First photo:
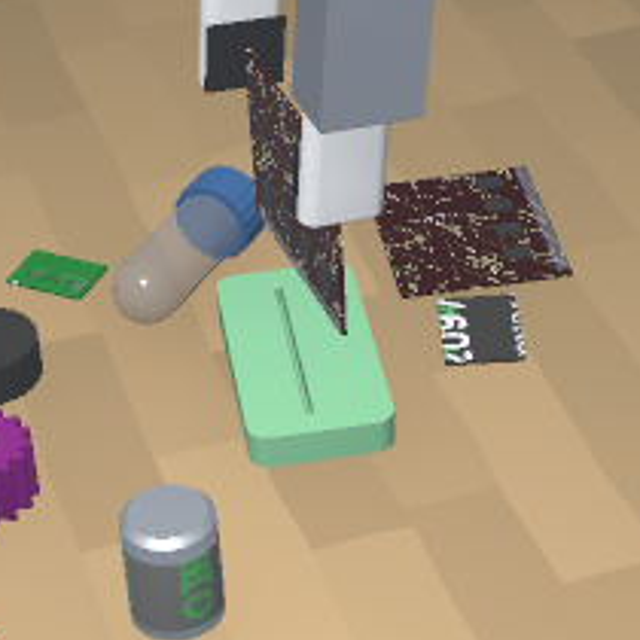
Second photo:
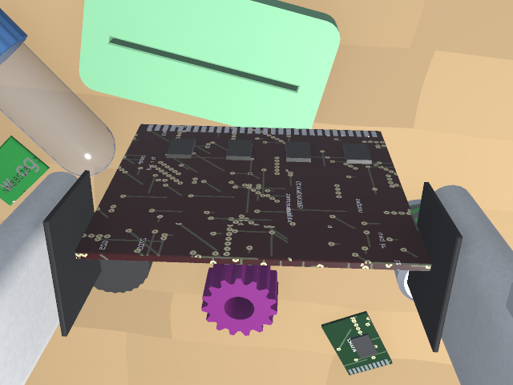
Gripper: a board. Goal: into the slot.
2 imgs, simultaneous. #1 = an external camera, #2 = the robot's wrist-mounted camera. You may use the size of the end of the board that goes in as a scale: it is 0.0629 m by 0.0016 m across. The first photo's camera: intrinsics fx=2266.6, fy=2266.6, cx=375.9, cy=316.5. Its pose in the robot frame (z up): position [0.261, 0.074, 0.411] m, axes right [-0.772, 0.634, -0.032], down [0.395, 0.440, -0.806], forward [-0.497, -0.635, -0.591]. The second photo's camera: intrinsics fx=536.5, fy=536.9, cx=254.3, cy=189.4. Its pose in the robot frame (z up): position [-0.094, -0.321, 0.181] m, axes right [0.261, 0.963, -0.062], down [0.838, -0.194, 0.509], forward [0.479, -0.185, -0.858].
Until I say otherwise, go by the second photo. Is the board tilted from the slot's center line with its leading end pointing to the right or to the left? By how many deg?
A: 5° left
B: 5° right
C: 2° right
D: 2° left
D
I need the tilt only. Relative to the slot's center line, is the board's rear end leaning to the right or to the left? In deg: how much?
2° right
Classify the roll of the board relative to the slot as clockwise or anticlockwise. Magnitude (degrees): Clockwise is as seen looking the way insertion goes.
13° anticlockwise
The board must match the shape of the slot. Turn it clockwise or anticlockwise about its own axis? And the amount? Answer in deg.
13° clockwise
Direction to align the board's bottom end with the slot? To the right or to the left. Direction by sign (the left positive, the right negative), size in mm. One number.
21
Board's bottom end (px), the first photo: [300, 271]
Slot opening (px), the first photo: [293, 347]
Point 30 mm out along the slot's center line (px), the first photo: [287, 263]
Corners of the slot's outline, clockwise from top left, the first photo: [275, 287], [281, 287], [313, 410], [306, 411]
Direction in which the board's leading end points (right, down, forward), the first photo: [0.03, 0.79, 0.61]
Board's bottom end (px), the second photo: [260, 129]
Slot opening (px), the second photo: [204, 64]
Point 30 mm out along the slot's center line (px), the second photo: [188, 98]
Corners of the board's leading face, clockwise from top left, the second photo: [145, 123], [376, 130], [375, 136], [145, 129]
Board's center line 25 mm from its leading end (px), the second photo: [257, 177]
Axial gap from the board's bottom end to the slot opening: 41 mm
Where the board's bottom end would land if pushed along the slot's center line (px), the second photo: [266, 78]
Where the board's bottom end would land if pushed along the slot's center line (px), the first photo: [307, 389]
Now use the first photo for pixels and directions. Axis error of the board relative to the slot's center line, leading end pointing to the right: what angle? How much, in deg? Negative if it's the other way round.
0
